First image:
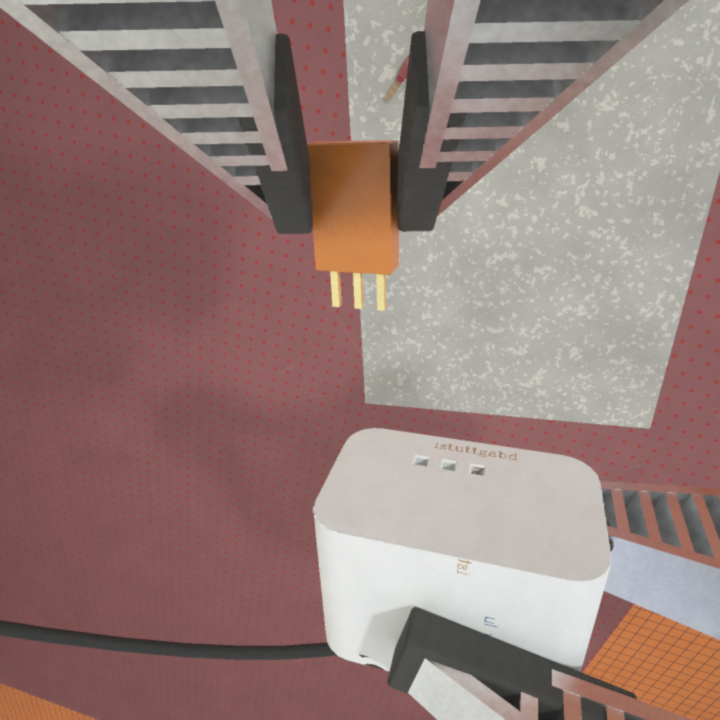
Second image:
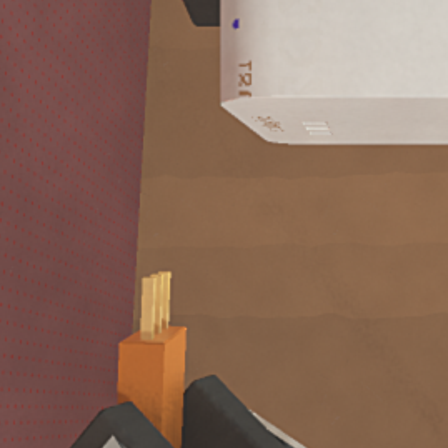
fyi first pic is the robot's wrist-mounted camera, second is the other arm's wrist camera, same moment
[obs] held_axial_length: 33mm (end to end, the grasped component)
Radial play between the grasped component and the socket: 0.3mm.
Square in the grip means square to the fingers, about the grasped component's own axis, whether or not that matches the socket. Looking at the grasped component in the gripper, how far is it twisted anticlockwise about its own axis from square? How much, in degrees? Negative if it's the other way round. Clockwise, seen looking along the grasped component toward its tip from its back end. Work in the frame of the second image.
-19.2
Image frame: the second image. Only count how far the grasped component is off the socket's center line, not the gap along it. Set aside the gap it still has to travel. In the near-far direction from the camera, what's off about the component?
It's too far from the camera.
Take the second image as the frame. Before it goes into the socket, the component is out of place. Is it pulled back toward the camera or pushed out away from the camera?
Pushed out
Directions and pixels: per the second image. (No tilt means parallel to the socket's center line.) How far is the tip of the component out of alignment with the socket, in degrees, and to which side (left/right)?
2.3 degrees, right
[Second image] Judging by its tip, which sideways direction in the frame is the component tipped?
Right
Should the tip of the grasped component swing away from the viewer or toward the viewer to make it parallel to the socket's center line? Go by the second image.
away
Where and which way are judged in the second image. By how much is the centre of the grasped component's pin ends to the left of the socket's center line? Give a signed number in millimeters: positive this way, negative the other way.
+20.5
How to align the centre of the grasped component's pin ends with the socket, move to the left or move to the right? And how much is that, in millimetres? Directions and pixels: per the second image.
right, 20.5 mm
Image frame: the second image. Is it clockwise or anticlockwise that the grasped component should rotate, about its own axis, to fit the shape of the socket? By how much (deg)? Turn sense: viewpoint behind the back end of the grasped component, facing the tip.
anticlockwise, 2.1°
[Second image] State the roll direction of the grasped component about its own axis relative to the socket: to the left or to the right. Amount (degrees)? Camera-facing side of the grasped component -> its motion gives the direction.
right, 2.1°
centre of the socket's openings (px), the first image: (448, 464)
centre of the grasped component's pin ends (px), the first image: (359, 307)
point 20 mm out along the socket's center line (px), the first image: (454, 369)
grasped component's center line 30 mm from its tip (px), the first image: (352, 158)
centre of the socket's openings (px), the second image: (318, 128)
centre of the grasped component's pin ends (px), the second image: (157, 274)
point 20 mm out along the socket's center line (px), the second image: (318, 299)
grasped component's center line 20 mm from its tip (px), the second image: (151, 412)
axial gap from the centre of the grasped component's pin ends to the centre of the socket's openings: 18.5 mm
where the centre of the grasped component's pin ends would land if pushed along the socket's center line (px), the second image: (157, 146)
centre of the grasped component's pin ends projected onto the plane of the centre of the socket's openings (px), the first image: (361, 380)
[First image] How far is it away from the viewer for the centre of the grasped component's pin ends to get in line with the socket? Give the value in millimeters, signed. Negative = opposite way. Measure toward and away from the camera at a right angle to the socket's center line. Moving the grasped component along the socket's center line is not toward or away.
-29.2
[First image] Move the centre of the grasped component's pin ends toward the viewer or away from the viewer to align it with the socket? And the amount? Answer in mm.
toward, 29.2 mm
